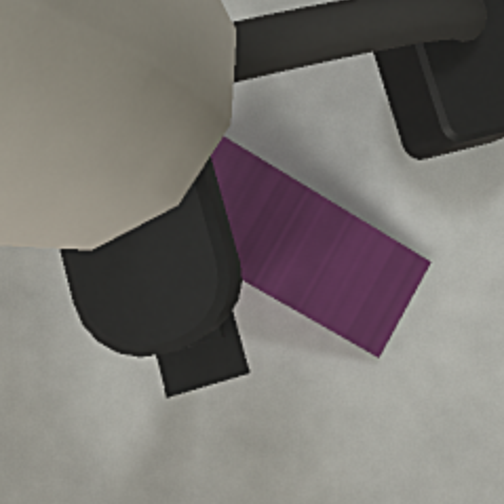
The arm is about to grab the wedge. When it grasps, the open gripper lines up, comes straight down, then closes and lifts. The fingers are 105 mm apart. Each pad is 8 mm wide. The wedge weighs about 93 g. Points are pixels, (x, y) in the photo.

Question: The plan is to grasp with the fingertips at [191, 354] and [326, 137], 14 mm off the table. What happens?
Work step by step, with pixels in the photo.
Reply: Way in: clear.
The fingers overlap it by 14 mm from their tips.
Width at the pads: 45 mm
Once gripped, the pads press on it head-on.
Weight: about 93 g
Center of mass: [264, 228], 2 mm horizontally from the middle of where it's gripped
The pads can hold that.
Answer: It's held firmly, and lifts cleanly.
